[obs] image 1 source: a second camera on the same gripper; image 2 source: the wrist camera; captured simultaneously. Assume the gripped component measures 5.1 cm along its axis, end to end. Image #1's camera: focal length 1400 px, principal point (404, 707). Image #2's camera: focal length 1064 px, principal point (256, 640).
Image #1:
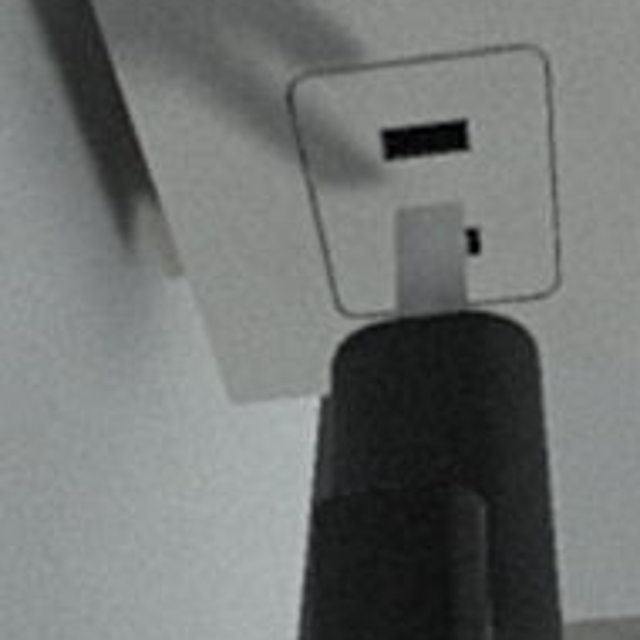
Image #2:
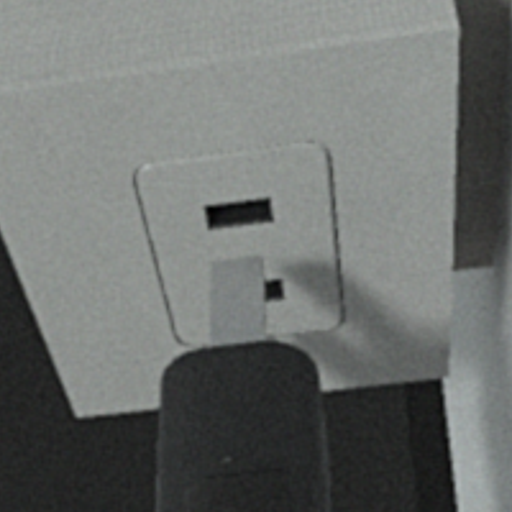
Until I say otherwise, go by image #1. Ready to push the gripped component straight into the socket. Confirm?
Yes. It's lined up and straight, so slide it straight in.
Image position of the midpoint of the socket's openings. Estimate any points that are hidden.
(432, 195)
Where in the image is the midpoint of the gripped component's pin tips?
(437, 262)
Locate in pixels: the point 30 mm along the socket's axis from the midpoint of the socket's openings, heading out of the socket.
(440, 421)
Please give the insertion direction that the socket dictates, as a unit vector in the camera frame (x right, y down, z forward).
[-0.01, -0.86, 0.52]
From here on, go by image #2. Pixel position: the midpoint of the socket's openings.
(246, 254)
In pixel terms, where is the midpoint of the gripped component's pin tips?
(244, 301)
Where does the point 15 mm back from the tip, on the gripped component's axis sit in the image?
(246, 389)
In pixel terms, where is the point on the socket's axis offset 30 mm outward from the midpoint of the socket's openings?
(249, 428)
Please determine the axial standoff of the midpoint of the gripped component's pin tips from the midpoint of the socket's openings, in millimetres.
9.2
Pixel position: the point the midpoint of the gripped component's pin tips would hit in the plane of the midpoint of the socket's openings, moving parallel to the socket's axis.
(244, 252)
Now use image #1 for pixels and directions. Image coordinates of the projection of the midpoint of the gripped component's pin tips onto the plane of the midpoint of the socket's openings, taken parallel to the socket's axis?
(435, 198)
